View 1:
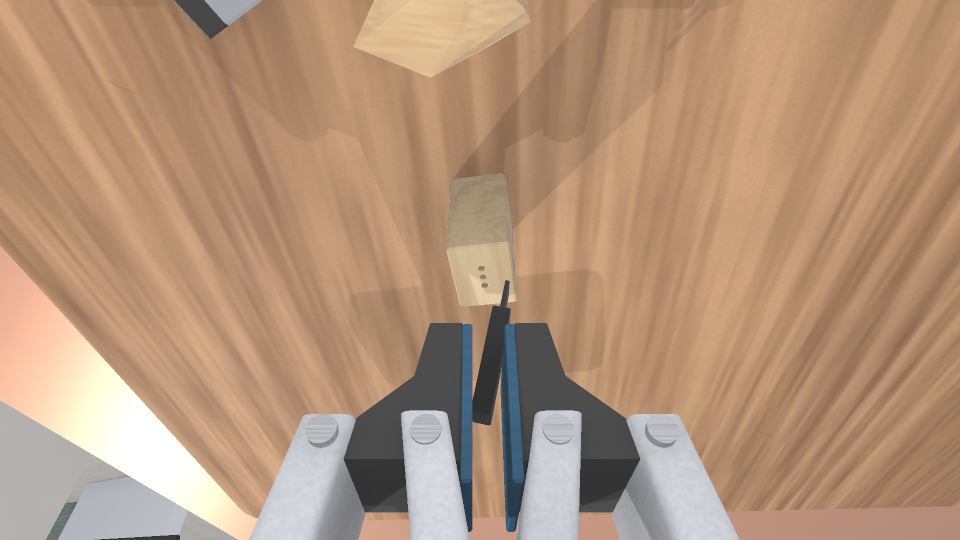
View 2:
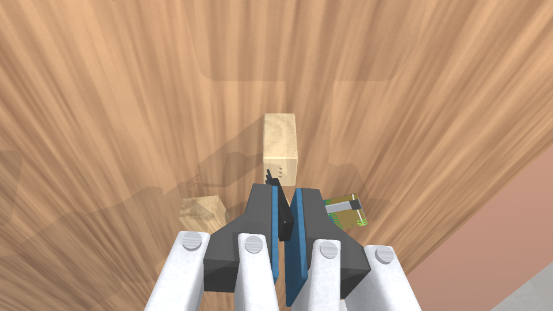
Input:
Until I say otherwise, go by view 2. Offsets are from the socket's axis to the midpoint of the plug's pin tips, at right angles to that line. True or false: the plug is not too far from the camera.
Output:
True
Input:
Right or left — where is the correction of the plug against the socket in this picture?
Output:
Right
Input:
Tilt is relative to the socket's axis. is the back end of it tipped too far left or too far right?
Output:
right
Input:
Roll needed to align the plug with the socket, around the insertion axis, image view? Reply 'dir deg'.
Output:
ccw 8
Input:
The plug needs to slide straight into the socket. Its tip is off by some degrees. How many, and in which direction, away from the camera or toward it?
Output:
14 degrees, away from the camera.
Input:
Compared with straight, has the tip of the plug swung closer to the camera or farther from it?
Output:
farther
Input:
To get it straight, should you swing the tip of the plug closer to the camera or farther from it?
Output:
closer
